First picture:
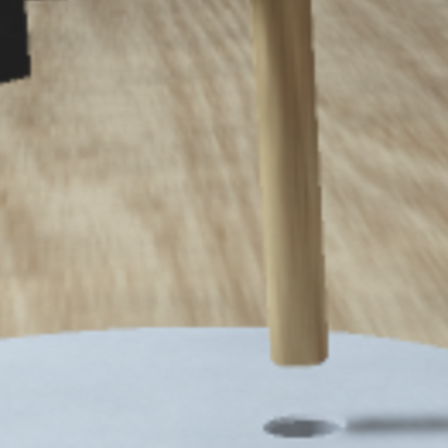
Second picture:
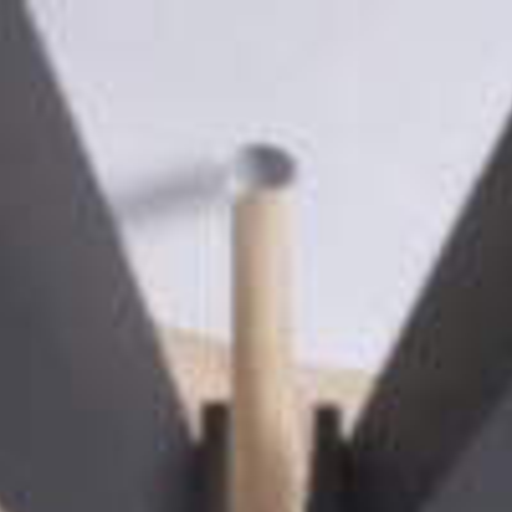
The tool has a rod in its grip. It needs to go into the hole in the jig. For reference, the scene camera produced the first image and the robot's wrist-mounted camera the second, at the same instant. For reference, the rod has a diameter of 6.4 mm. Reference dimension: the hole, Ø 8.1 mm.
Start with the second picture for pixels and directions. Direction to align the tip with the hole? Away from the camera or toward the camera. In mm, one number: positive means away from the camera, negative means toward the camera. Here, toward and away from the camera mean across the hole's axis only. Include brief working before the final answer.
The second picture: tip at [259, 206], hole at [259, 170]
The first picture: tip at [299, 361], hole at [304, 425]
Let g be the gap along the axis, d the offset away from the second picture's camera, and s the offset to the right in the second picture
s ≈ -0.1 mm
In the second picture it looks 4.4 mm out along the axis: 0.64 g + 0.77 d = 4.4
In the first picture it looks 7.0 mm out along the axis: 0.96 g + 0.23 d + 0.14 s = 7.0
Solving: g = 7.4 mm, d = -0.4 mm
Answer: 0.4
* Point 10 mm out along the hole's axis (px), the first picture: [299, 336]
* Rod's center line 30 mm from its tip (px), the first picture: [285, 82]
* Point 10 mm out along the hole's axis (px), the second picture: [260, 223]
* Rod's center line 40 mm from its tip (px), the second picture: [261, 467]
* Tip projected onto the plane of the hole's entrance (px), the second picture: [258, 168]
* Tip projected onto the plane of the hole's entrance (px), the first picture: [303, 427]
